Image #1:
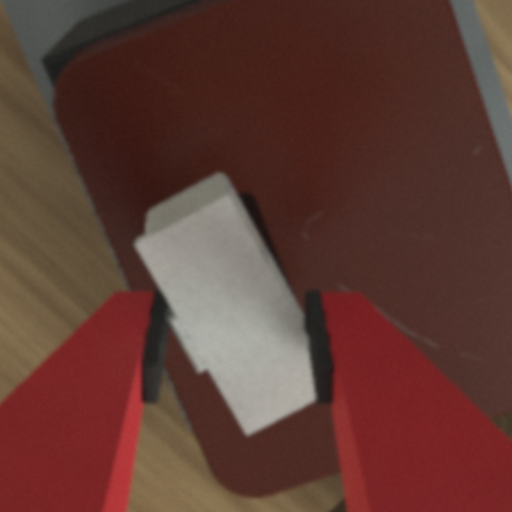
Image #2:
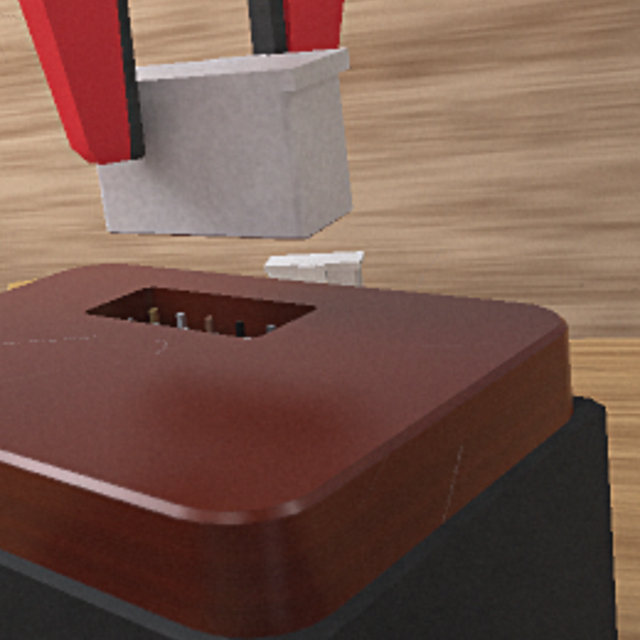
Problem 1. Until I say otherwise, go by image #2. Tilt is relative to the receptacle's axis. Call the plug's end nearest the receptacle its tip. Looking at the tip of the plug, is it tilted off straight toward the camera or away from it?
Away
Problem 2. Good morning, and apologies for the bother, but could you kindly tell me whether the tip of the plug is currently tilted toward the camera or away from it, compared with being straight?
Away
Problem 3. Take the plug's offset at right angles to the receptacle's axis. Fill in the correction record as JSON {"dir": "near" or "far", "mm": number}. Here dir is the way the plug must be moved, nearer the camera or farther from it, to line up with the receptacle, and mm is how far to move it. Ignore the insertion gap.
{"dir": "far", "mm": 4.0}
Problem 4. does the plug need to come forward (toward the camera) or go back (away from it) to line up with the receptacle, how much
back, 4.0 mm
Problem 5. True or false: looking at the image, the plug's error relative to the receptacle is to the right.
True
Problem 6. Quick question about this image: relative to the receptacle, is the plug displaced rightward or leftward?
It's displaced rightward.
